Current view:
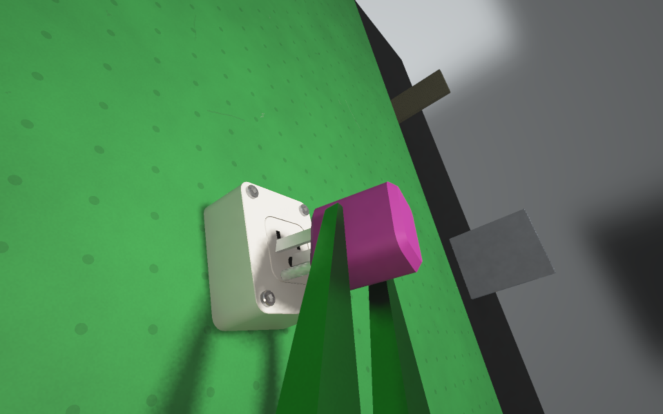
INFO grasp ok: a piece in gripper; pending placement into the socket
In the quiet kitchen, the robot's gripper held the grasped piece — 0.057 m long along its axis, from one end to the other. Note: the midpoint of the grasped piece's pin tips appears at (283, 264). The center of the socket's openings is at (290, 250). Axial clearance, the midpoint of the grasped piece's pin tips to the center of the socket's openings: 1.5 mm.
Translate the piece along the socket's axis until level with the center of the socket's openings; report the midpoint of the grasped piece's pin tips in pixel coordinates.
(281, 265)
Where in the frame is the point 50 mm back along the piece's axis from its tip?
(393, 228)
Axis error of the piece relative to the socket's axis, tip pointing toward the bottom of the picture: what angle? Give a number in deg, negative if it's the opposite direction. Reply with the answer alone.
-6.7
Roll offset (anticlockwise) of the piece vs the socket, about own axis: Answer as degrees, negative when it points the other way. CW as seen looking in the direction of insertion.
-19.6
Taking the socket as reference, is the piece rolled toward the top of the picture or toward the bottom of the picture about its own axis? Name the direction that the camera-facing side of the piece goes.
up
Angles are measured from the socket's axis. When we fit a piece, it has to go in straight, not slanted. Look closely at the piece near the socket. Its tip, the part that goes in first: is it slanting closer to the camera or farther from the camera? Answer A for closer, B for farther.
A
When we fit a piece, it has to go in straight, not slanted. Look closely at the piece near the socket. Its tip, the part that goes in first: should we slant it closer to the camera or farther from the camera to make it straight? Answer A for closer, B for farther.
B
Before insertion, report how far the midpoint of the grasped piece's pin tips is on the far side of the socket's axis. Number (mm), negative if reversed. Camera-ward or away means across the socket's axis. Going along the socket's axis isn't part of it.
-10.4
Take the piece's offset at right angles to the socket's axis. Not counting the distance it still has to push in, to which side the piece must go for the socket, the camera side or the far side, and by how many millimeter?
To the far side, 10.4 mm.
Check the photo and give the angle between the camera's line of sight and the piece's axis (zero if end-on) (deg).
60.4°
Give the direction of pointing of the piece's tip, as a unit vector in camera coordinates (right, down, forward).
[-0.88, 0.32, 0.34]
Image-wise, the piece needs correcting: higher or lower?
Higher
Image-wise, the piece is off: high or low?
Low
